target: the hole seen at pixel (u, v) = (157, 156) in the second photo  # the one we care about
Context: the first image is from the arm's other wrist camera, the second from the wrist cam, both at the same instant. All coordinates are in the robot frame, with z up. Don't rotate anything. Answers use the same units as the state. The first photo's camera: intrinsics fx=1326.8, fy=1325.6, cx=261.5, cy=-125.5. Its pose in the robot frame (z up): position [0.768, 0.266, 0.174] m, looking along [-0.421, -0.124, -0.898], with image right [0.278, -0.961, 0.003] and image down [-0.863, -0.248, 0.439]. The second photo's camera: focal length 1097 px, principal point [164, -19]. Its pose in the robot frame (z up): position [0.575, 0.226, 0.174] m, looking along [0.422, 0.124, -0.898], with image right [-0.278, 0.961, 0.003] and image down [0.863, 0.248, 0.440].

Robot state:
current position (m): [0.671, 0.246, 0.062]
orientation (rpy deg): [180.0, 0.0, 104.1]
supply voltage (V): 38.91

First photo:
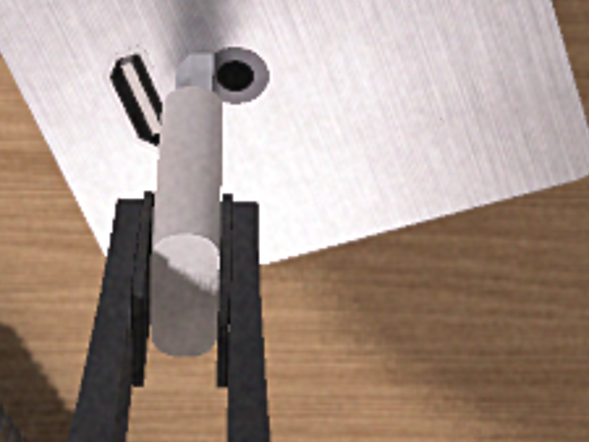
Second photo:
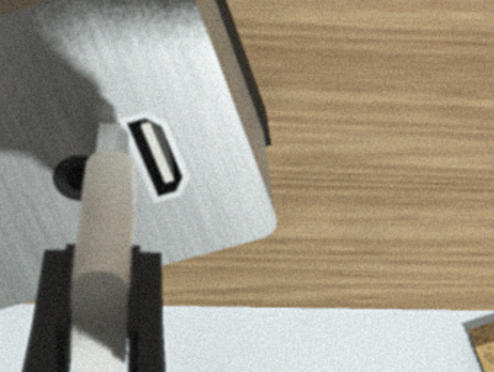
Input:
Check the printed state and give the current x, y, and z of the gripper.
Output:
[0.671, 0.246, 0.062]
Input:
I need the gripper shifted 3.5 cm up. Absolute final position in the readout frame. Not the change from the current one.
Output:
[0.671, 0.246, 0.097]
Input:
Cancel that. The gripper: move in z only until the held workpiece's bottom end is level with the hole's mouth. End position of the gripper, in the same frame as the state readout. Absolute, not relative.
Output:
[0.671, 0.246, 0.062]
